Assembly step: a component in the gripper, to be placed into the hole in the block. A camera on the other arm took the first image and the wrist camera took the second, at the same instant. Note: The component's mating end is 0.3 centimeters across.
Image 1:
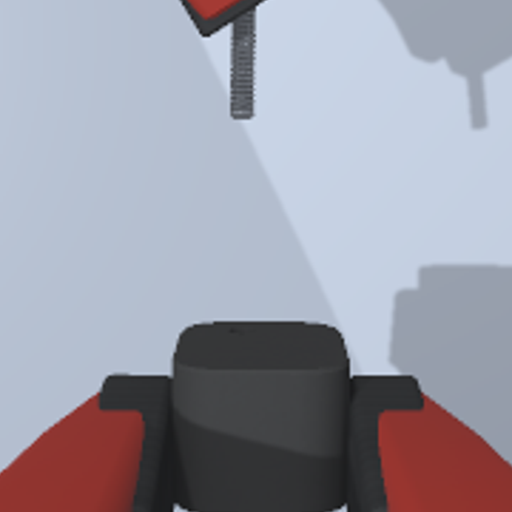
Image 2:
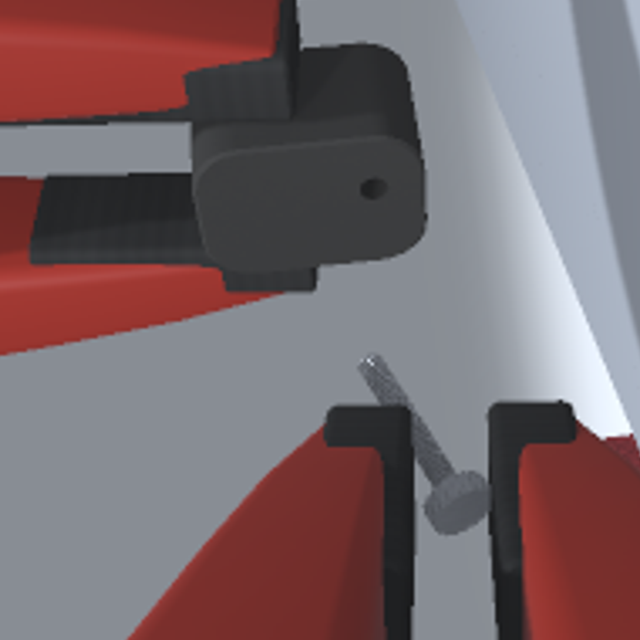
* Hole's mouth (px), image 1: (242, 330)
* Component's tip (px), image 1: (241, 116)
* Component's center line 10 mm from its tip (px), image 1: (243, 34)
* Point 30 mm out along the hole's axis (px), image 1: (241, 88)
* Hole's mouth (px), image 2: (374, 188)
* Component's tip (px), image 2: (369, 362)
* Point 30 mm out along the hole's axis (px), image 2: (401, 380)
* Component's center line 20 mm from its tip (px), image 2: (454, 495)
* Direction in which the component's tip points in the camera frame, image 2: [-0.47, -0.71, 0.53]
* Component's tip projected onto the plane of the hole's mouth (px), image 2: (347, 192)
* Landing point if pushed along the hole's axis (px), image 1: (242, 336)
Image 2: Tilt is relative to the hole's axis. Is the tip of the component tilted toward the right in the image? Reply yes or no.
no
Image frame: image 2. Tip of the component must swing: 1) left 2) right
2
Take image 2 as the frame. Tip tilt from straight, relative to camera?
2° toward the camera.
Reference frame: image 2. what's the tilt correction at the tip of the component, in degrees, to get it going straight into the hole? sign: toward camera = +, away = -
-2°
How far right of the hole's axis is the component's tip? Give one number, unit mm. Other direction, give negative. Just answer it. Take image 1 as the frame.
0.0
